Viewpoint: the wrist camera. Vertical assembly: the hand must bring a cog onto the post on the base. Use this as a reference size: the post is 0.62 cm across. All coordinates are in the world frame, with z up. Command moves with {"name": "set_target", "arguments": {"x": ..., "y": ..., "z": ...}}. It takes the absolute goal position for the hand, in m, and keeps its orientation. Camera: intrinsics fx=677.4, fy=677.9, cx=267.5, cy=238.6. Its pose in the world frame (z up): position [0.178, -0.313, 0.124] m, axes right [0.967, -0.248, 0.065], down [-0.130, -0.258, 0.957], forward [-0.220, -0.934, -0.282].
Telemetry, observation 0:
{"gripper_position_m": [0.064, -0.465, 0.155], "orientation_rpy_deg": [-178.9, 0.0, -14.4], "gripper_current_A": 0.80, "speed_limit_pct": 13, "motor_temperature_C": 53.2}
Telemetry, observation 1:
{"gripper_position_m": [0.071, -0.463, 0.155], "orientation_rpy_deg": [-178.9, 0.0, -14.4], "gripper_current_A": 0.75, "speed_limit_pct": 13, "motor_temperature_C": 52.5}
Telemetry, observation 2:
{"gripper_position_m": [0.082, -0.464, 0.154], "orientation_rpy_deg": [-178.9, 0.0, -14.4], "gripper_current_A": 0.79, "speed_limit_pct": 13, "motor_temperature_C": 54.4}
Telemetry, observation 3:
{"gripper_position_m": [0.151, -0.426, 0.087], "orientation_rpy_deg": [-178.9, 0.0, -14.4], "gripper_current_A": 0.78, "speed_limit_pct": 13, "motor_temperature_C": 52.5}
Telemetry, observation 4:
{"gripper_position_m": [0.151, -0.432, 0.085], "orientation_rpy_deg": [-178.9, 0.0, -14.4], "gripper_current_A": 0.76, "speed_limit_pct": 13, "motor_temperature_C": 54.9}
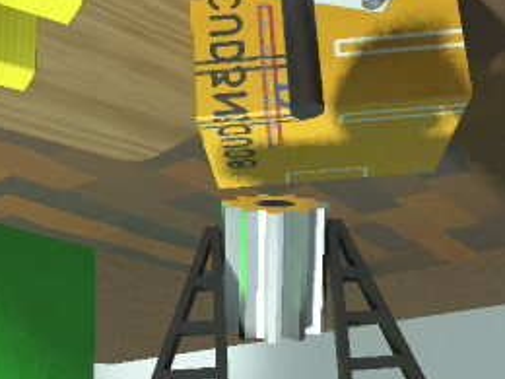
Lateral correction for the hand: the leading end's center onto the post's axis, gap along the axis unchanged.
{"name": "set_target", "arguments": {"x": 0.160, "y": -0.423, "z": 0.085}}

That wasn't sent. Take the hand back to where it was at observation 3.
{"name": "set_target", "arguments": {"x": 0.151, "y": -0.426, "z": 0.087}}
